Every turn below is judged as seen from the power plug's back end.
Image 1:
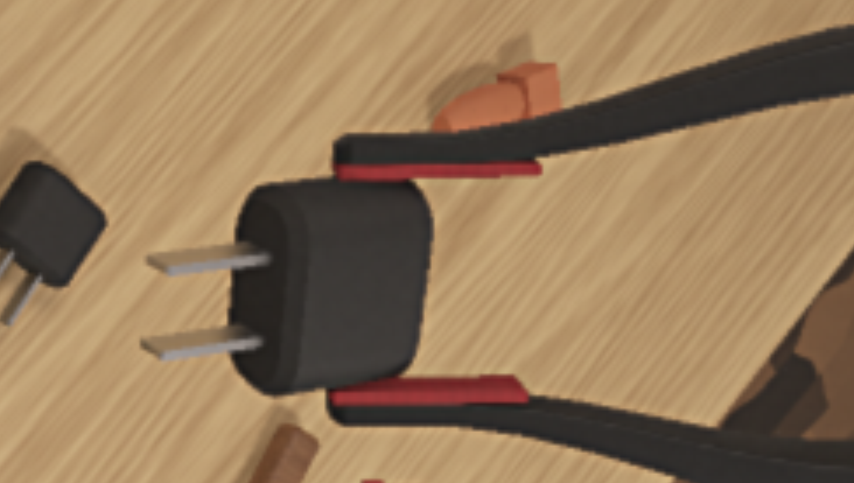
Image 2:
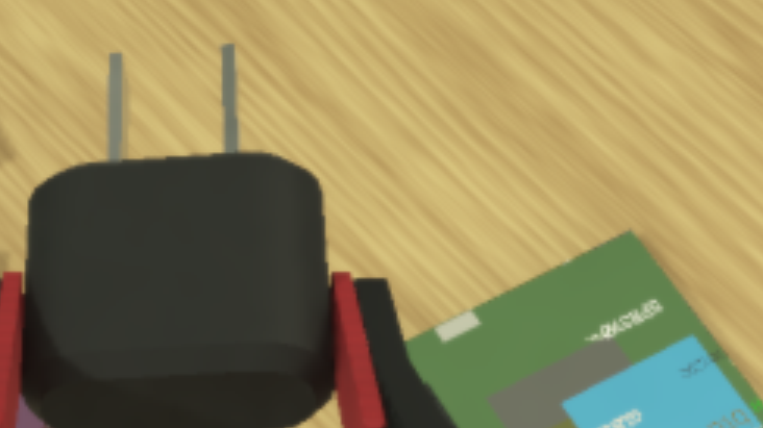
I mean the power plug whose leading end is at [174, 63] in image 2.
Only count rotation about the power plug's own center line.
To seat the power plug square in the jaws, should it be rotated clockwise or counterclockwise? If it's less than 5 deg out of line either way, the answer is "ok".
clockwise
